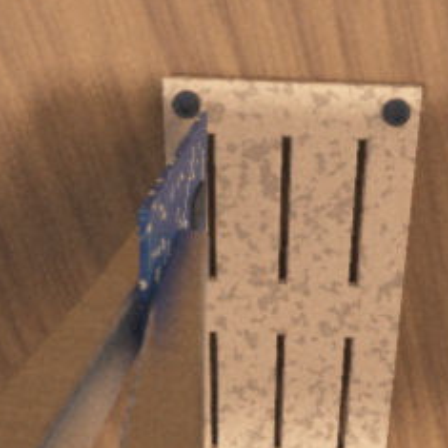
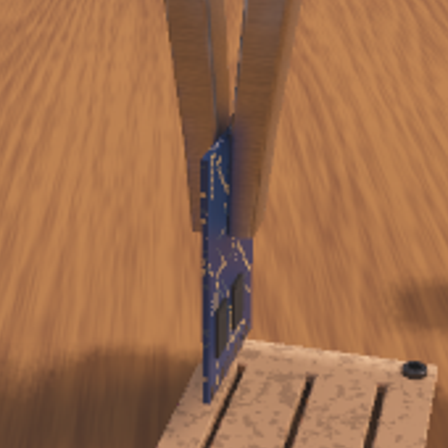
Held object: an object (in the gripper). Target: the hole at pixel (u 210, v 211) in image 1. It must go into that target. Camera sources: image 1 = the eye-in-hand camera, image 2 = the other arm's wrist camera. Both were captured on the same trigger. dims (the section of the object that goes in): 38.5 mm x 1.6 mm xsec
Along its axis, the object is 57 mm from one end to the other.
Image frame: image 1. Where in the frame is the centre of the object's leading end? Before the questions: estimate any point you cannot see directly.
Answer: x=203, y=192

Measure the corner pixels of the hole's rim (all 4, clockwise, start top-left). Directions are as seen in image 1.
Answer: x=205, y=133, x=214, y=134, x=215, y=282, x=207, y=281

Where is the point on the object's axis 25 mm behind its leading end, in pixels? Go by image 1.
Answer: x=182, y=238

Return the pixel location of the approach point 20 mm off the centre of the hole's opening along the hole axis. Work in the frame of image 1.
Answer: x=198, y=248

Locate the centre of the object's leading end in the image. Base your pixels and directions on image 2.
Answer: x=228, y=364

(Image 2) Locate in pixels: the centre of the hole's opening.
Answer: x=223, y=404

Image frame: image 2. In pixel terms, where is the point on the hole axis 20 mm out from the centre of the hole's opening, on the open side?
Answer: x=225, y=331

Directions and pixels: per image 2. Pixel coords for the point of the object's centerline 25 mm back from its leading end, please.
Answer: x=228, y=268

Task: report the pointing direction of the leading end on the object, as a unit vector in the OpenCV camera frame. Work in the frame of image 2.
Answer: [-0.01, 0.85, 0.53]

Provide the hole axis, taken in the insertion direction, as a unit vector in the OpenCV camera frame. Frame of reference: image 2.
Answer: [-0.03, 0.83, 0.56]

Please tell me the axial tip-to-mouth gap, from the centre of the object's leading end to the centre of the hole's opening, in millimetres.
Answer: 6.6

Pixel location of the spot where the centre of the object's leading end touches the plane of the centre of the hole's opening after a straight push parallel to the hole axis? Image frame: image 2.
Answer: x=227, y=387

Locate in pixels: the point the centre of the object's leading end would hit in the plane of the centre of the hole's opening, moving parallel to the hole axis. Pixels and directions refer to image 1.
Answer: x=207, y=181

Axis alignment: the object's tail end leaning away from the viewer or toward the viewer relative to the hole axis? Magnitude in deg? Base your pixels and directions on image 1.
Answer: 1.0° toward

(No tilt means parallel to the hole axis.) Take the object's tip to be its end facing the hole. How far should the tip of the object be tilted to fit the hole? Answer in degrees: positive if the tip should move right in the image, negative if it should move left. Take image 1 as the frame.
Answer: -1.8°

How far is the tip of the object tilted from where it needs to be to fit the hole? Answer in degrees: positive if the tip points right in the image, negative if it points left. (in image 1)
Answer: +1.8°

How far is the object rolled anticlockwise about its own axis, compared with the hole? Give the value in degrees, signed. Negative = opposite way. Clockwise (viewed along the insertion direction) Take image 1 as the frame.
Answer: -1.5

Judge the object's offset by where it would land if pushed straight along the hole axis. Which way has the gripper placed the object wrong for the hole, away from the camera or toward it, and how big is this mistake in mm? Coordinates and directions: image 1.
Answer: Toward the camera, 7.0 mm.

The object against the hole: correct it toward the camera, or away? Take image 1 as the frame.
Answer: away

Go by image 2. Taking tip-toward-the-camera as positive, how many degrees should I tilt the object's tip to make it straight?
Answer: -1.8 degrees

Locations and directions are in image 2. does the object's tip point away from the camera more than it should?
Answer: no
